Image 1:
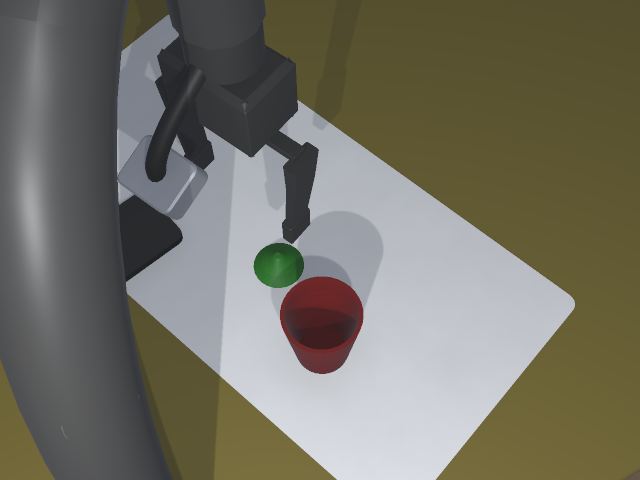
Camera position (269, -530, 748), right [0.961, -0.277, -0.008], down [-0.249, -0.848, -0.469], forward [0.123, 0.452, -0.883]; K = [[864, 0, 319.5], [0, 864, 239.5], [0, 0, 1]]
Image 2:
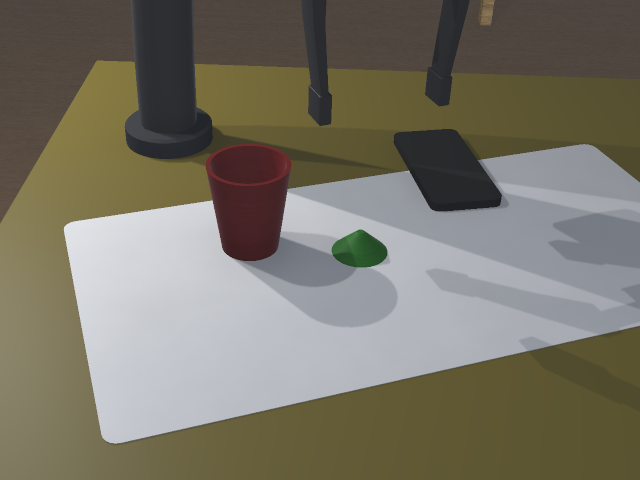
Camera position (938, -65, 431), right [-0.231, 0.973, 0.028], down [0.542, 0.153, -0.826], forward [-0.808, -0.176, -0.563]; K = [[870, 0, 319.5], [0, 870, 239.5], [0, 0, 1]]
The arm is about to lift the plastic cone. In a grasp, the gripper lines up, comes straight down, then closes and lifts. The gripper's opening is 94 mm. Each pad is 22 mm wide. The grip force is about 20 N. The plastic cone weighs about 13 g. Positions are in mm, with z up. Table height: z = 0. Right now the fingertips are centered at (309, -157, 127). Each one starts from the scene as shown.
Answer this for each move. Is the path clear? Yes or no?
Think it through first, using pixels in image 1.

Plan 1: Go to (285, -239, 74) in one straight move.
Path of the gripper's tip: (248, 197) to (249, 316)
Height above the table: 127 mm to 74 mm
After 89 mm, a finger hits the cup at (289, 339).
Answer: No

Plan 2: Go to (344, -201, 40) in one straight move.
Path of the gripper's tip: (248, 197) to (305, 277)
Height above the table: 127 mm to 40 mm
After 56 mm, a finger hits the cup at (331, 277).
Answer: No

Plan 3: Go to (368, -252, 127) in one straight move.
Path of the gripper's tip: (248, 197) to (349, 277)
Height above the table: 127 mm to 127 mm
Nothing is in the way.
Answer: Yes

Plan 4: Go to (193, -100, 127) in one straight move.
Path of the gripper's tip: (248, 197) to (99, 175)
Height above the table: 127 mm to 127 mm
Nothing is in the way.
Answer: Yes

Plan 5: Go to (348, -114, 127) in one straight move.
Path of the gripper's tip: (248, 197) to (280, 145)
Height above the table: 127 mm to 127 mm
Nothing is in the way.
Answer: Yes
